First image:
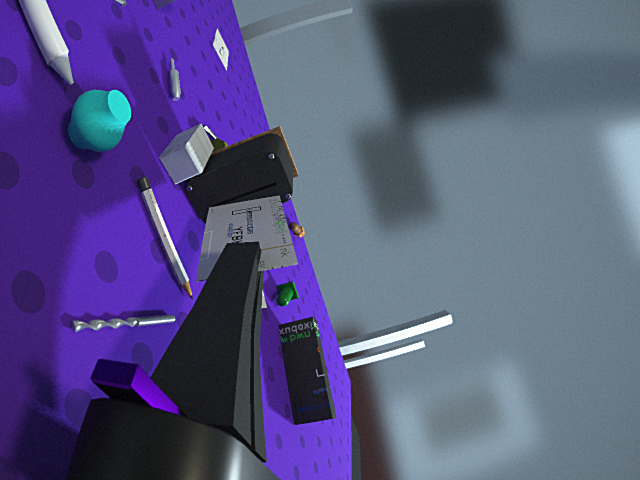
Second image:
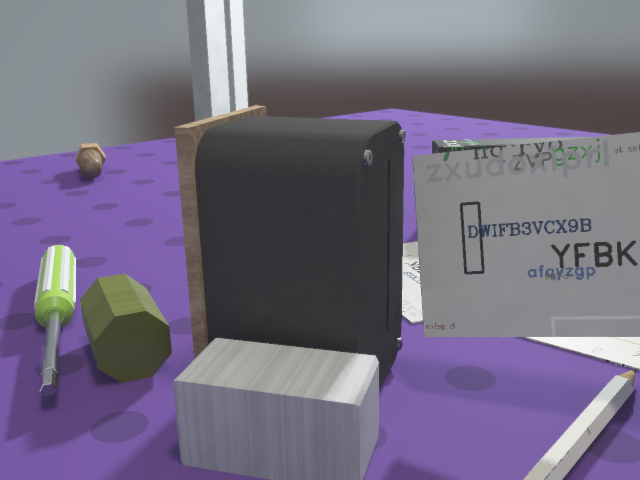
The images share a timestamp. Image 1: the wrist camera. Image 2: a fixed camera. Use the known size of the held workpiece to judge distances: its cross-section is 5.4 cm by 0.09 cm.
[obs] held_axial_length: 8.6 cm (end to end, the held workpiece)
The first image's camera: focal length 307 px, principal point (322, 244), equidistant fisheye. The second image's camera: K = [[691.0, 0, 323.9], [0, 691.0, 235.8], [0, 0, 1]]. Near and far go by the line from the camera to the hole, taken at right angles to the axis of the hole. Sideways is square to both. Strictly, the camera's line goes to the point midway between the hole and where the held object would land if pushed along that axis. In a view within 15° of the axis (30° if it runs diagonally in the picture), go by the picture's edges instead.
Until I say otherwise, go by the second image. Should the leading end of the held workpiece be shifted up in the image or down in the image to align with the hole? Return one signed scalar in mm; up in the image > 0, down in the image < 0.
-2.1
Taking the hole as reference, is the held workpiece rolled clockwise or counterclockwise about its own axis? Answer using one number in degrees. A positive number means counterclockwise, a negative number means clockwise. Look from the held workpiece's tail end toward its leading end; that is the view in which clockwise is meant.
-15
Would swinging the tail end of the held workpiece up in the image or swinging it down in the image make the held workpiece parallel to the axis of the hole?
Down
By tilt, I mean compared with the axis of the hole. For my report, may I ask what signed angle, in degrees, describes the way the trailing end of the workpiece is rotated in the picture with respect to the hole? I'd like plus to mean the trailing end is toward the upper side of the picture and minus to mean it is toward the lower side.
+8°
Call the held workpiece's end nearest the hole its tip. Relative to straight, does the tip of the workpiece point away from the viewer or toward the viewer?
away
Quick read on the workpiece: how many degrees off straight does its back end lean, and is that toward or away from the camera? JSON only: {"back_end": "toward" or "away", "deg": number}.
{"back_end": "toward", "deg": 3}
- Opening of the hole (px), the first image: (242, 195)
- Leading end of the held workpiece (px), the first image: (244, 201)
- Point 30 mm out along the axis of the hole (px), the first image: (236, 215)
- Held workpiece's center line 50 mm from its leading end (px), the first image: (244, 236)
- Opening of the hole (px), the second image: (388, 250)
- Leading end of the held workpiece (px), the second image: (418, 246)
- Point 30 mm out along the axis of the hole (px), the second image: (489, 260)
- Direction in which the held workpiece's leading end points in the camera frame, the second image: [-0.92, 0.06, 0.39]
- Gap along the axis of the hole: 8.8 mm
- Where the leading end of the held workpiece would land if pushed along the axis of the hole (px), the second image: (389, 243)
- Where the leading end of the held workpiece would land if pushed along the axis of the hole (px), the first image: (245, 196)
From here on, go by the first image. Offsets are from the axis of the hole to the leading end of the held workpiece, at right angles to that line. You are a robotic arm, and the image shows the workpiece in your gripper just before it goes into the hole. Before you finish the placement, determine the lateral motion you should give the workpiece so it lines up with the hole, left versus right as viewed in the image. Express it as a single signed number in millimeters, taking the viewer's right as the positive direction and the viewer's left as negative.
-2.4 mm
